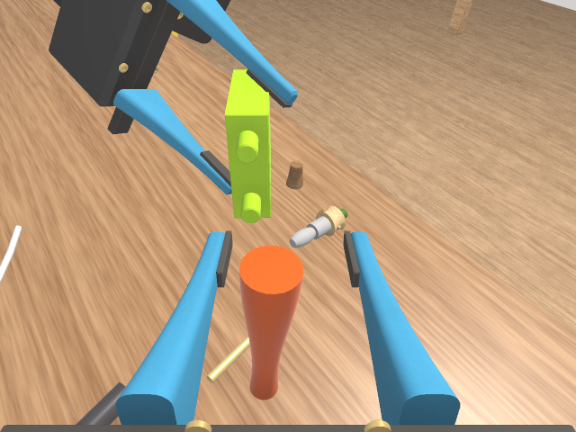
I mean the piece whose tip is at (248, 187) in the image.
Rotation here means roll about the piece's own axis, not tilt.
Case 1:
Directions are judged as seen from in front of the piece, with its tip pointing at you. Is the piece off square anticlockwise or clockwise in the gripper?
anticlockwise
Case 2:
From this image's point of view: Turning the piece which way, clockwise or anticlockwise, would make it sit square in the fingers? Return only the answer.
clockwise
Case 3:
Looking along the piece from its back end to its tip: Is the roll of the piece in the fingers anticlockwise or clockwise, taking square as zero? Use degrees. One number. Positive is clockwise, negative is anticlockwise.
32
